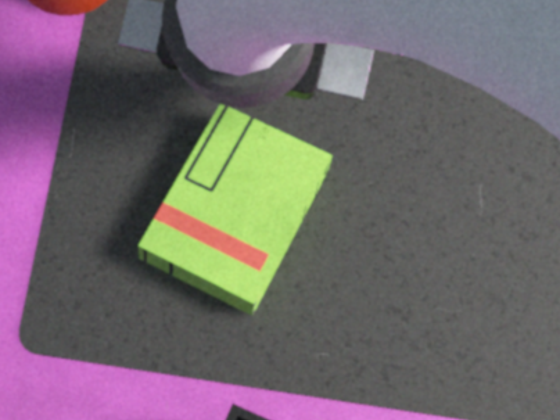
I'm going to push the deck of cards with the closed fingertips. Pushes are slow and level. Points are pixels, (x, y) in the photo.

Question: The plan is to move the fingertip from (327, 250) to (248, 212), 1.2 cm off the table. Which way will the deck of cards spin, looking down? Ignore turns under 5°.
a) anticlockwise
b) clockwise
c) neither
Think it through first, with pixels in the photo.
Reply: In the photo, it goes mostly left.
The center of mass is at (236, 206).
The push's line passes through the center of mass.
Pushing left, through the center of mass, slides it with almost no turn.
Answer: c
